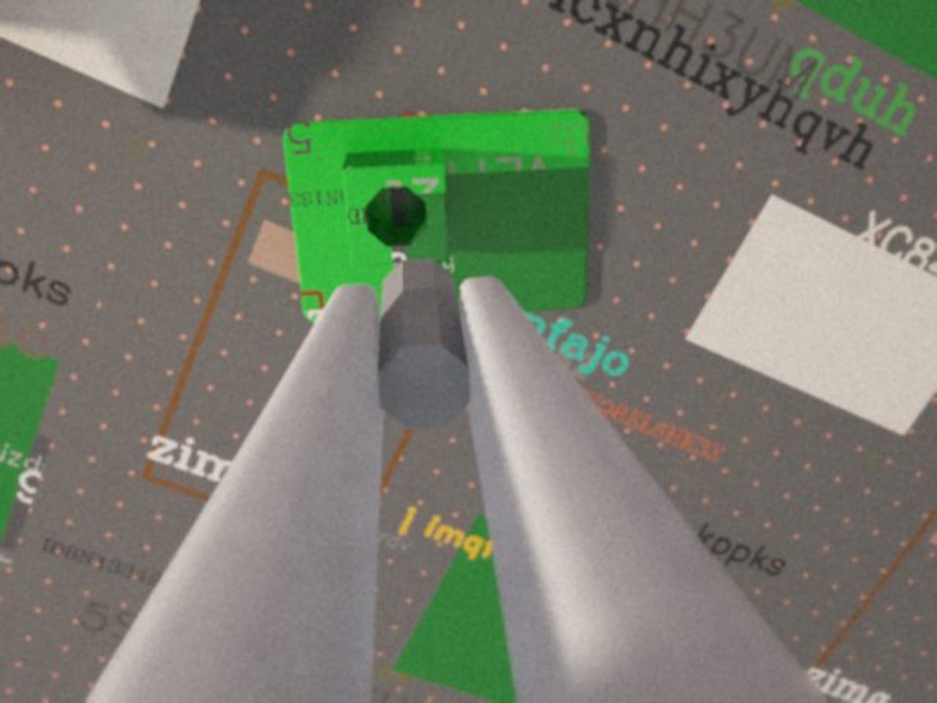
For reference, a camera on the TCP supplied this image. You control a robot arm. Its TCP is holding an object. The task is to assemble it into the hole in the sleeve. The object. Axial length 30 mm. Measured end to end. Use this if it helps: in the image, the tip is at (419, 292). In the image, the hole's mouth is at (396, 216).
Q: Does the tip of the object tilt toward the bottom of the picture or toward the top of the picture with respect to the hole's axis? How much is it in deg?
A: 0 deg
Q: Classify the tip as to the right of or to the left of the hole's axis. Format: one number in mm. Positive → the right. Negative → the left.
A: 3.2
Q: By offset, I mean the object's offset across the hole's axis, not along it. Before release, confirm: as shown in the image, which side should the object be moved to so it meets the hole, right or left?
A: Left
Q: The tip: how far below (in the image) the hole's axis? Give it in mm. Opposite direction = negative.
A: 0.1
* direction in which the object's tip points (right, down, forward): [-0.07, -0.39, 0.92]
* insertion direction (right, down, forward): [-0.07, -0.39, 0.92]
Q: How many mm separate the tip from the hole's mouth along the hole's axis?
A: Can't tell exactly from nearly end-on: roughly 34 to 51 mm. A look from the side would settle it.
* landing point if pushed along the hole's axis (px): (414, 217)
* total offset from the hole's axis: 3.2 mm
